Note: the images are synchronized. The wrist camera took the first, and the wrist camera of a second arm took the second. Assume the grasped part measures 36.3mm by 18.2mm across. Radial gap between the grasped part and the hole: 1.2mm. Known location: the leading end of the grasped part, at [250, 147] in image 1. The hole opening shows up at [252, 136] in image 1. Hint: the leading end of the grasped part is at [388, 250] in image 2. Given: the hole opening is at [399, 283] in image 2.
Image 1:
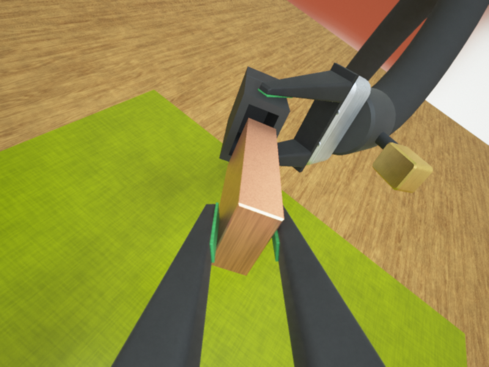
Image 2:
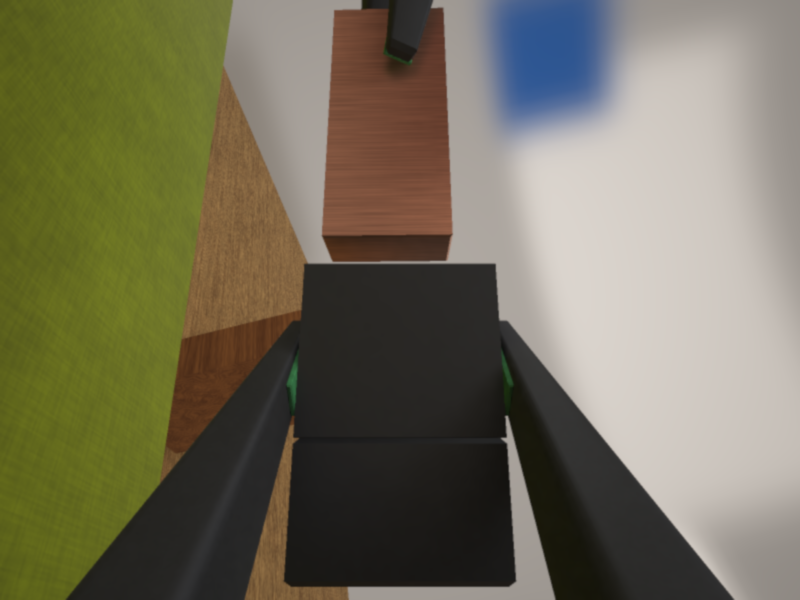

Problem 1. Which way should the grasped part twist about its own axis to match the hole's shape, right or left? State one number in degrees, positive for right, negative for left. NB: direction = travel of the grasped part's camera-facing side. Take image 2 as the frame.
1
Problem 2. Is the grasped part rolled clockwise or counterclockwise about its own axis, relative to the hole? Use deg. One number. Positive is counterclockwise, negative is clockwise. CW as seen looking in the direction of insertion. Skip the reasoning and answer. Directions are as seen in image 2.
-1
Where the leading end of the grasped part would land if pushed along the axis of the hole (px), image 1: [250, 140]
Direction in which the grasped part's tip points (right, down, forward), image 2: [0.00, 0.95, -0.31]
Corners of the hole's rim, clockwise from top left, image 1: [248, 103], [279, 115], [255, 164], [228, 154]
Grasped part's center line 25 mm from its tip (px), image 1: [249, 167]
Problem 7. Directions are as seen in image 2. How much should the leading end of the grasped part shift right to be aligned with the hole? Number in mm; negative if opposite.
3
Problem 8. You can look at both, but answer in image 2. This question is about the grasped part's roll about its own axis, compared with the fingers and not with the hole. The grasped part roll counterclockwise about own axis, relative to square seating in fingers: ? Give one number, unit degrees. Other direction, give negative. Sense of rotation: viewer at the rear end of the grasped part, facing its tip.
-23
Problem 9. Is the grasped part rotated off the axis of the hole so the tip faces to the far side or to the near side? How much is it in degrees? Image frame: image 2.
1° to the near side
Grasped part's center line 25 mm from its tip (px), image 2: [388, 176]
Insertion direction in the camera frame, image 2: [0.00, 0.96, -0.30]
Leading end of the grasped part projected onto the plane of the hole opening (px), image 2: [388, 283]
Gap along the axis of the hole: 10 mm
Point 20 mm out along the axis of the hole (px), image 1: [252, 150]
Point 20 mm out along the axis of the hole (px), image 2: [399, 220]
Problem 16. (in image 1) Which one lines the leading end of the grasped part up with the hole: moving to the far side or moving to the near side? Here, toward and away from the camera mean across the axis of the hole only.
Near side
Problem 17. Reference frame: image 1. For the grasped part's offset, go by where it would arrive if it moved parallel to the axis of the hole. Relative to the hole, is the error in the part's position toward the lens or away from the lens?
Away from the lens
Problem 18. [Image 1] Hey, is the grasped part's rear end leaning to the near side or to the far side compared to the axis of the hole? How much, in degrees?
0°
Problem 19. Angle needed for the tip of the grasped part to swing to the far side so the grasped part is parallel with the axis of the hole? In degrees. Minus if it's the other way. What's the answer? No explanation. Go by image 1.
0
